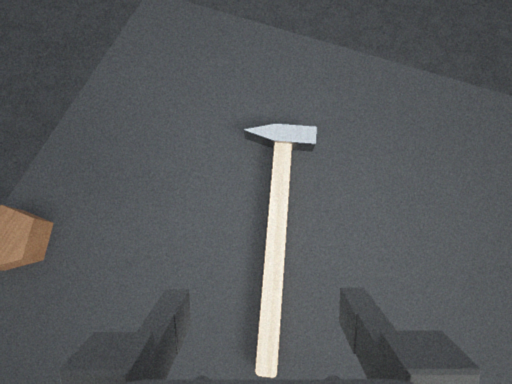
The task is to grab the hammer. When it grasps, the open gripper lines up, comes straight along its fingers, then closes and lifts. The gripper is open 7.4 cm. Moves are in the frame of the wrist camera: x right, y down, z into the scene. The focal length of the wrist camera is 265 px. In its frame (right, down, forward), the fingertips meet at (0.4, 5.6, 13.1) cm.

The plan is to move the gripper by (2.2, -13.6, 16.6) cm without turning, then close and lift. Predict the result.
The fingers miss it, and close on air.

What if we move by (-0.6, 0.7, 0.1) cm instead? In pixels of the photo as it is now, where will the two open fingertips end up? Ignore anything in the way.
(178, 319) and (327, 318)

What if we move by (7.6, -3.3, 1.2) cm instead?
(335, 236) and (473, 234)

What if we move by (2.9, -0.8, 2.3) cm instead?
(250, 275) and (378, 274)

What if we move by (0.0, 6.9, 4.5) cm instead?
(206, 380) and (318, 380)

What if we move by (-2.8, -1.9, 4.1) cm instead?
(163, 250) and (276, 249)

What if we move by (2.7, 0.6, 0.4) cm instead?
(244, 313) and (389, 312)

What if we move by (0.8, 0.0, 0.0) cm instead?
(206, 306) and (355, 305)

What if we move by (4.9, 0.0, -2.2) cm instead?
(295, 329) and (476, 328)
